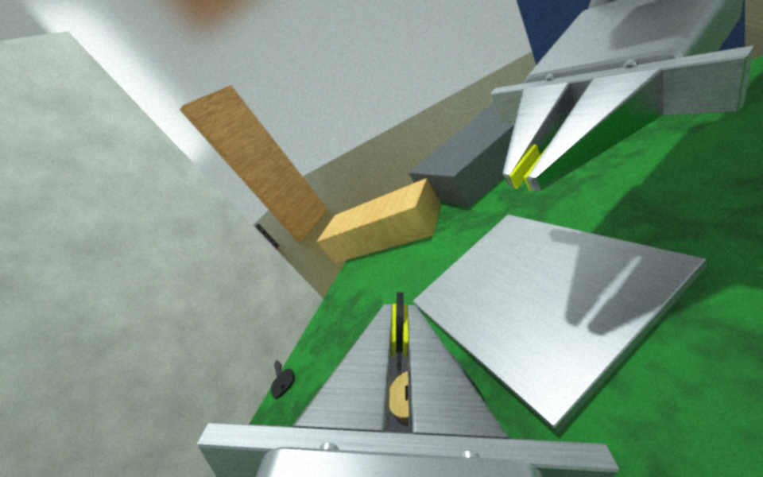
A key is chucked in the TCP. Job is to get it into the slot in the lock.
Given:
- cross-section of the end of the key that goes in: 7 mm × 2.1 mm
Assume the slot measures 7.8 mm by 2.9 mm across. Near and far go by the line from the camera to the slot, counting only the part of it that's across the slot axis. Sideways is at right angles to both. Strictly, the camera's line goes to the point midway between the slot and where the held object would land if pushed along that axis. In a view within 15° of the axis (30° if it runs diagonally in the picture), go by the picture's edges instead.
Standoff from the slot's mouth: 9.6 mm
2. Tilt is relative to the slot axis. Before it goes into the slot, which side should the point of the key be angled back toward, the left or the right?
It should be angled back toward the right.
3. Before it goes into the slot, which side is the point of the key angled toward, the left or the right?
It's angled toward the left.
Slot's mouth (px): (407, 392)
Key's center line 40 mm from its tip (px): (399, 313)
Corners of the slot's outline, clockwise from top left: (404, 385), (409, 384), (410, 399), (405, 401)
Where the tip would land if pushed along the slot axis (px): (408, 383)
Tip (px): (399, 373)
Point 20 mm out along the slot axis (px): (386, 370)
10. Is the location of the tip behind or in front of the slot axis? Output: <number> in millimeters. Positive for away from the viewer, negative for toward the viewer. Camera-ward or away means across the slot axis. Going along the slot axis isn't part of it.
3.1
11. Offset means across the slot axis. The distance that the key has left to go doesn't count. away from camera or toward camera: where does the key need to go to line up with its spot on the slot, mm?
toward camera, 3.1 mm
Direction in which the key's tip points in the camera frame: [0.02, 0.87, 0.49]
